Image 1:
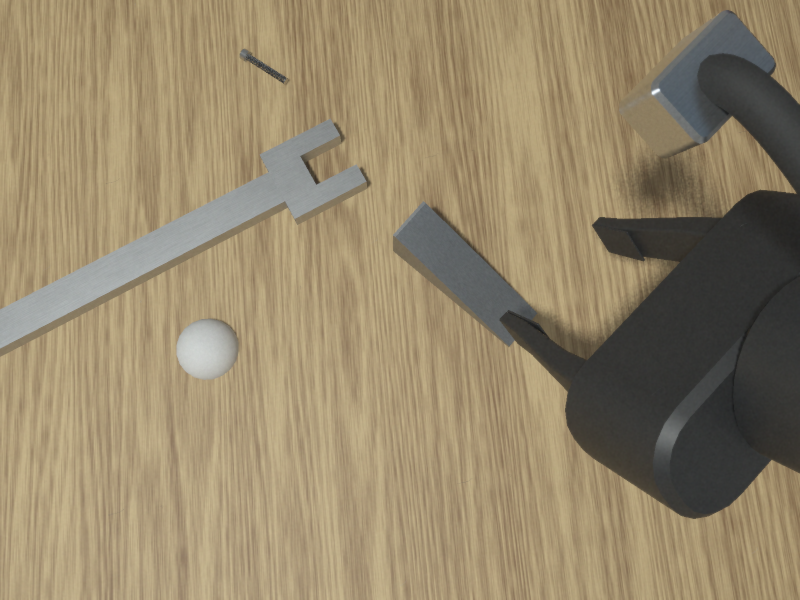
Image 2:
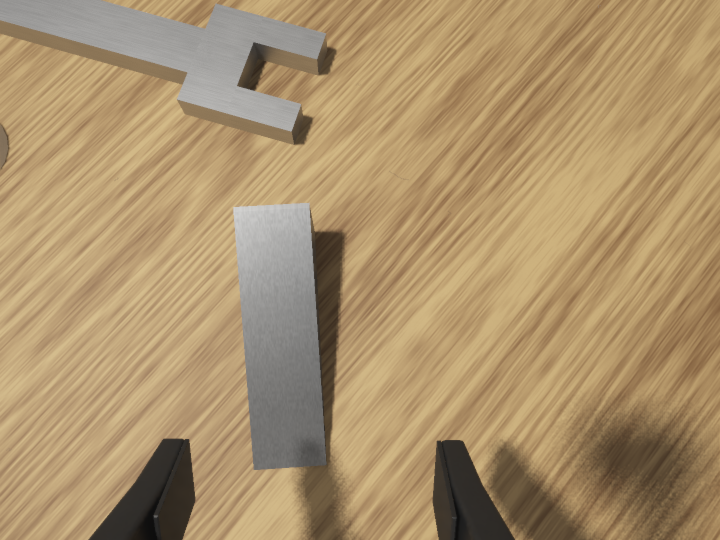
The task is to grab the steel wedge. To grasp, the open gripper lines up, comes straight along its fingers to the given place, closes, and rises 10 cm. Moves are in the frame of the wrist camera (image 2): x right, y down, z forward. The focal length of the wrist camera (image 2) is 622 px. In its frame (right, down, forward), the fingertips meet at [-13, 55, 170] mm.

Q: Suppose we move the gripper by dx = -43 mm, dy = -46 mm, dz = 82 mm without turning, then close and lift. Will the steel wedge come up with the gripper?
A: No

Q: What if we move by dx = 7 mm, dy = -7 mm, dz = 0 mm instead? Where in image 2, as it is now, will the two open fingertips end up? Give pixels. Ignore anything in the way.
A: [218, 445] and [459, 447]

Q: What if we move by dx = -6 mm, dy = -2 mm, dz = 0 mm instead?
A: [172, 463] and [414, 464]
